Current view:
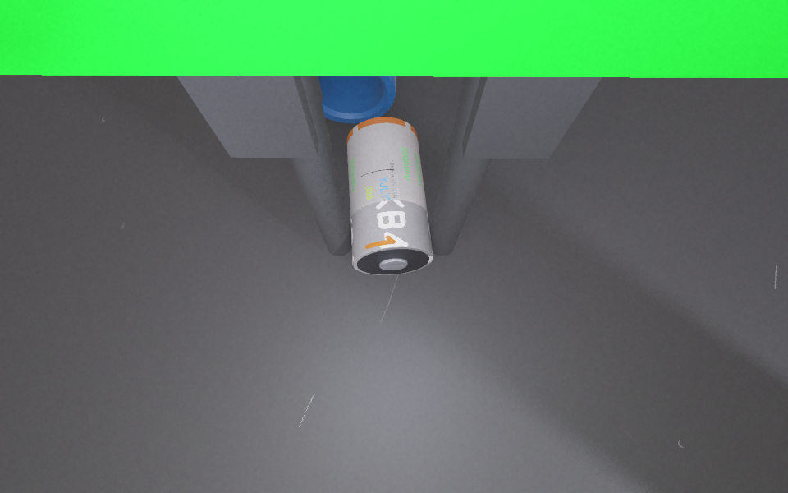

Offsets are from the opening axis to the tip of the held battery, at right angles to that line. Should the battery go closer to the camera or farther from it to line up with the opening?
Closer
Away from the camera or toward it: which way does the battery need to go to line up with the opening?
toward
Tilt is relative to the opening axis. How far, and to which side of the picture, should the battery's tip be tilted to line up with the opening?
5° to the right
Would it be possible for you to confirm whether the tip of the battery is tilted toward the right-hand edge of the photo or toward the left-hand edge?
It is tilted toward the left-hand edge.
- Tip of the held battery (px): [382, 140]
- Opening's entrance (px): [348, 93]
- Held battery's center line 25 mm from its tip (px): [386, 186]
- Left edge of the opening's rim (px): [312, 91]
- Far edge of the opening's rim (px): [348, 116]
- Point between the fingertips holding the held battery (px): [390, 240]
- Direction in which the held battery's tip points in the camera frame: [-0.09, -0.92, 0.39]
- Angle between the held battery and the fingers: 89°
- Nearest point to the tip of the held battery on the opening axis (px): [346, 135]
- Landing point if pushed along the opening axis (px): [382, 99]
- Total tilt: 5°
